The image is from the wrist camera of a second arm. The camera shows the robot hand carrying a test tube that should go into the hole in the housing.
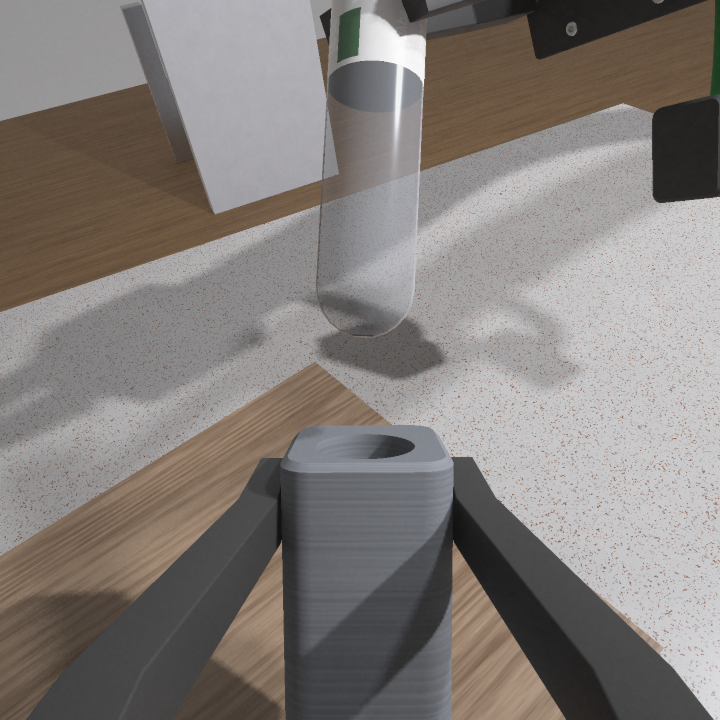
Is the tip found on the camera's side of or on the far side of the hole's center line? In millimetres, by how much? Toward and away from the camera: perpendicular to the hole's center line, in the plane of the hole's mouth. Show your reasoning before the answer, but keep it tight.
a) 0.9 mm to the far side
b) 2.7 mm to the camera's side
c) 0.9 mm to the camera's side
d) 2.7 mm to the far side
Tip at [362, 336], hole at [365, 445]
Gap along the axis ≈ 28.8 mm
Pushed straight in, it lands at [363, 448]
Its miss has a component of 2.6 px towards the camera
Scale that way ≈ 0.97 px/mm
Offset = 2.6 / 0.97 = 2.7 mm
Answer: b
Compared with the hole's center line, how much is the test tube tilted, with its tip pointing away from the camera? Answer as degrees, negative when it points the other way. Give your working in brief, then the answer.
If it were straight, the test tube would be seen about 86° from end-on
It's seen about 96° from end-on
Its back end leans 96 - 86 = 10° away from the camera, so its tip points towards the camera
Answer: -10
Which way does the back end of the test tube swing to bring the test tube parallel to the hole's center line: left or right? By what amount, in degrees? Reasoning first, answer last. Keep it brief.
Tip at [362, 336]
50 mm back along its center line: [372, 145]
If it were straight, that would be at [361, 133]
The difference has a component of 11.2 px right
At about 3.96 px/mm, that's 11.2 / 3.96 = 2.8 mm
Its back end leans asin(2.8 / 50) = 3° that way, so its tip points left
Answer: 3° left
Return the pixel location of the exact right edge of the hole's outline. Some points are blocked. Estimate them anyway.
[414, 445]
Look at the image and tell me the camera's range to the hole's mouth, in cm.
15.2 cm
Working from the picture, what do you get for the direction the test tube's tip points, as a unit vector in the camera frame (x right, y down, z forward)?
[-0.05, 1.00, -0.07]
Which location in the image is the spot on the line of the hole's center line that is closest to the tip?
[364, 336]
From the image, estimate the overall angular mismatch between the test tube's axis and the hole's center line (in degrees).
10
